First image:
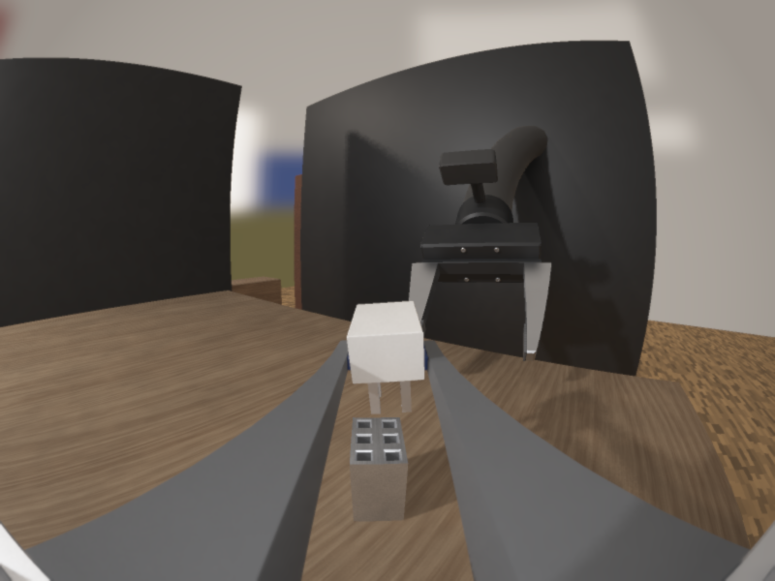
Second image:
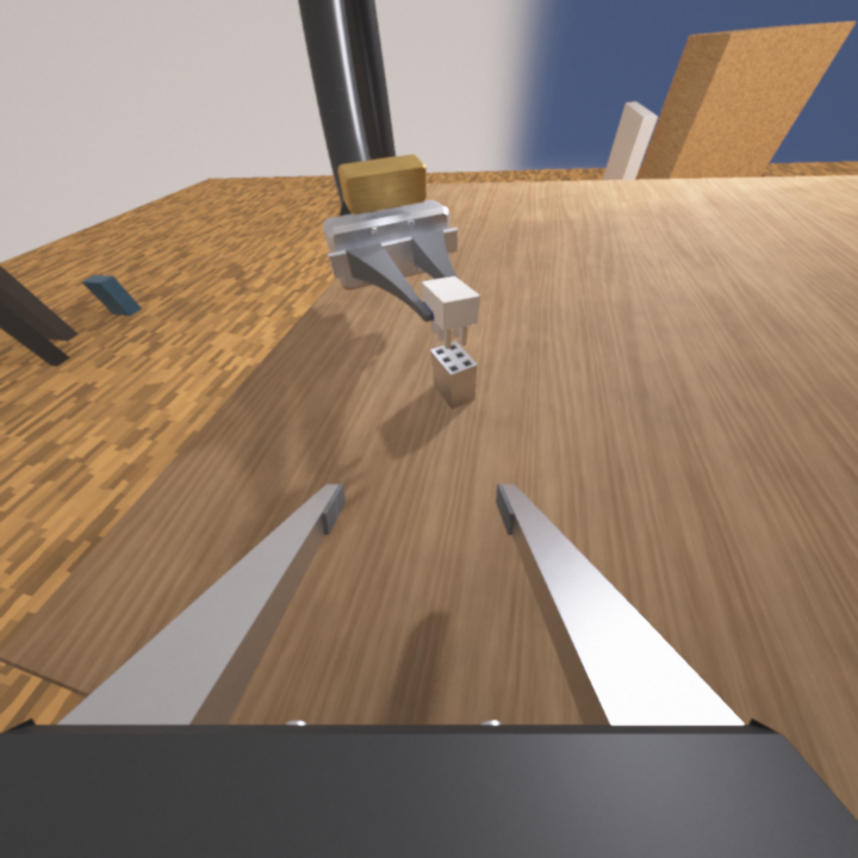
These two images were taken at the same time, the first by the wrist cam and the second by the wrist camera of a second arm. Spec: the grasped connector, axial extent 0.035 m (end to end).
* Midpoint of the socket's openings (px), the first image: (377, 438)
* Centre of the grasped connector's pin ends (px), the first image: (390, 394)
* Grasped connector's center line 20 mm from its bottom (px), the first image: (387, 352)
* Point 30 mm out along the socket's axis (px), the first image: (377, 379)
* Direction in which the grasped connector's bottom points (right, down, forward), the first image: [0.07, 0.97, 0.24]
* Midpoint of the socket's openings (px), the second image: (453, 357)
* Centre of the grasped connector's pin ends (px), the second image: (448, 338)
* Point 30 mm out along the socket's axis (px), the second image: (452, 323)
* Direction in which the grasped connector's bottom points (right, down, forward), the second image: [0.01, 0.70, 0.72]
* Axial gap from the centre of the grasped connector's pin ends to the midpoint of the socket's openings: 21.4 mm
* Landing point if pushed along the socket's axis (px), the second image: (449, 361)
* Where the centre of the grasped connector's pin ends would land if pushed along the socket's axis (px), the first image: (389, 433)
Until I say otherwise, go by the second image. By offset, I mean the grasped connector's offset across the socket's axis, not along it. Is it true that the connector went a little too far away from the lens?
No
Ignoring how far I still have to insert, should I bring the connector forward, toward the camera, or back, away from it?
I should bring it back.
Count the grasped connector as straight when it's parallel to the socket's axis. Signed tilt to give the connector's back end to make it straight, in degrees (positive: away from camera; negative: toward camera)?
-6.0°
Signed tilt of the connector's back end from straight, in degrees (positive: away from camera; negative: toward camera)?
+6.0°
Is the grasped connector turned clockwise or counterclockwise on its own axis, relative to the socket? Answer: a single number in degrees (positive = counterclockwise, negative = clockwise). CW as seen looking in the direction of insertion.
-3.5
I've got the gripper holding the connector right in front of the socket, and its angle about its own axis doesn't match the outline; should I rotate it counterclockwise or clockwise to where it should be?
Rotate it 3.5° counterclockwise.
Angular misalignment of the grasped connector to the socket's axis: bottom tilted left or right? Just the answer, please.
Left
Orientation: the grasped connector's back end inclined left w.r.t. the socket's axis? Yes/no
No
